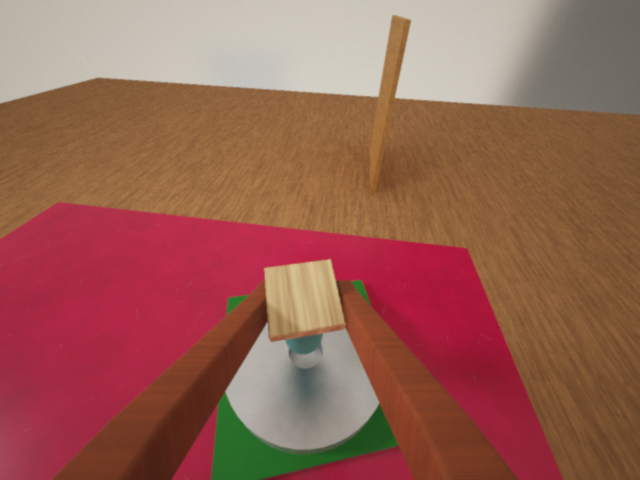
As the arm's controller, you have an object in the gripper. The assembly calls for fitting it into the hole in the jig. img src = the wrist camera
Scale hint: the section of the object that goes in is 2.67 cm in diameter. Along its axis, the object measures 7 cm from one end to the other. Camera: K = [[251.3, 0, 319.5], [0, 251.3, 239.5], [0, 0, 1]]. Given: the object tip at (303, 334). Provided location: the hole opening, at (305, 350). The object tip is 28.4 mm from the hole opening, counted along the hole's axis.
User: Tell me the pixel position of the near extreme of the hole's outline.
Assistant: (306, 368)
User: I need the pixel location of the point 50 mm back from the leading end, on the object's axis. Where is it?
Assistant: (303, 308)
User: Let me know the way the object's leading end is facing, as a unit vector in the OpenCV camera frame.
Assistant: [-0.05, 0.58, 0.82]
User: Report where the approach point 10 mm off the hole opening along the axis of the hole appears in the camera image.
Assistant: (305, 344)
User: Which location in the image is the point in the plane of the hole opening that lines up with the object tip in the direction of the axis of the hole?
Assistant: (304, 351)
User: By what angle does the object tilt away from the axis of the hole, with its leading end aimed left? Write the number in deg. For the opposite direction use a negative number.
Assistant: 0
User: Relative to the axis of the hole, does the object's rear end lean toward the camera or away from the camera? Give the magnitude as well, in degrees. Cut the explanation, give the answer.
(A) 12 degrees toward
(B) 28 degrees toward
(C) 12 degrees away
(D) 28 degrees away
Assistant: A
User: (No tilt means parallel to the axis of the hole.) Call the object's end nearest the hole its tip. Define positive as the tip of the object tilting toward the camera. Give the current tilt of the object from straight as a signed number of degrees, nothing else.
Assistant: -12
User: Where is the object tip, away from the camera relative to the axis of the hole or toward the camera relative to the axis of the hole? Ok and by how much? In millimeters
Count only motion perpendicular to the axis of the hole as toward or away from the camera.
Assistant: Toward, 1 mm
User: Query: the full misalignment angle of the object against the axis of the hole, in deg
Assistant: 12 degrees
